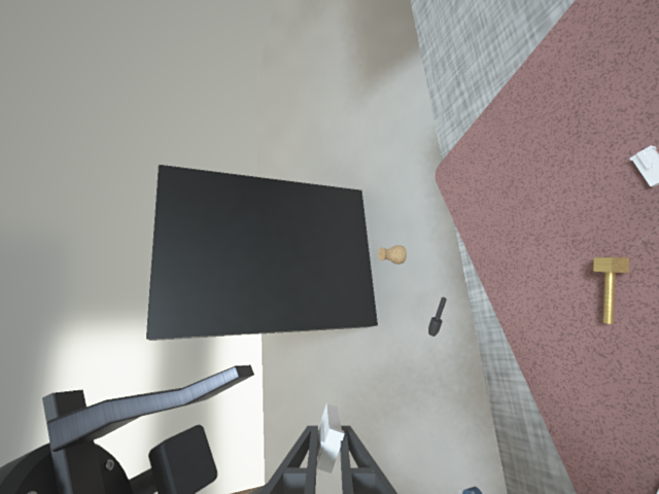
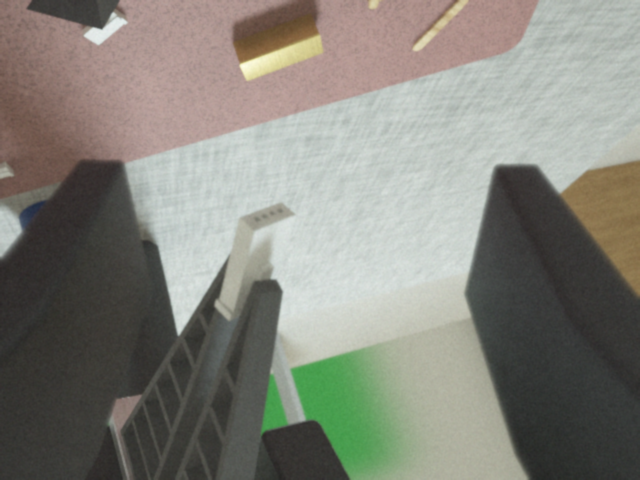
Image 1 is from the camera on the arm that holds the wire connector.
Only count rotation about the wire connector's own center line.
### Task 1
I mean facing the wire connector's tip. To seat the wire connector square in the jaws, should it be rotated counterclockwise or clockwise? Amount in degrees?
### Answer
clockwise, 19°

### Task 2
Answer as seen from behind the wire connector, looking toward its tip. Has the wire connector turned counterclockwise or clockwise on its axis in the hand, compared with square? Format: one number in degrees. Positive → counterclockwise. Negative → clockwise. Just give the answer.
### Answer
-19
